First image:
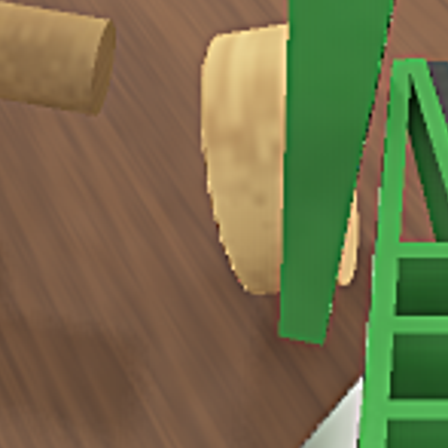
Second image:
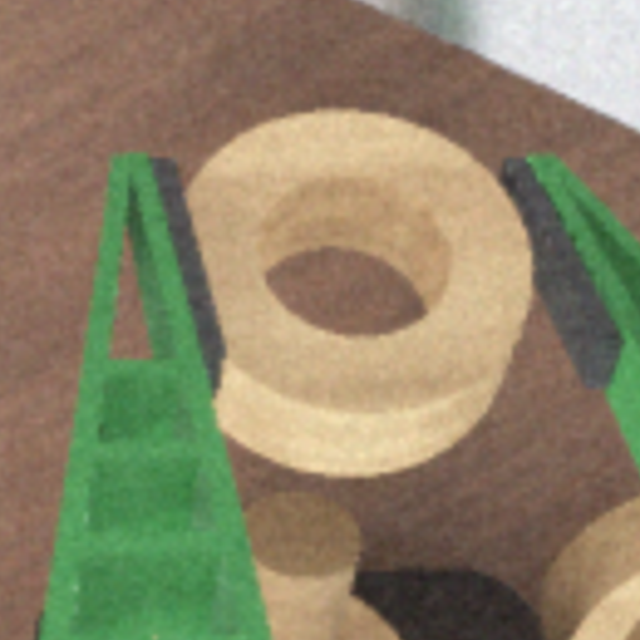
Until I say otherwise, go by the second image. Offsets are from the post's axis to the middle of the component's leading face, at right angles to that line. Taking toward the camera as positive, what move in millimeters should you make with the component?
8 mm
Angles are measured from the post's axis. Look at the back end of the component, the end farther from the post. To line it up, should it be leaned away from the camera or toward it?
Away
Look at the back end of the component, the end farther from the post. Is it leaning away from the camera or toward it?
Toward it
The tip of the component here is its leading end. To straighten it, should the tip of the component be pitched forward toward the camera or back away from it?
The tip should be pitched forward toward the camera.
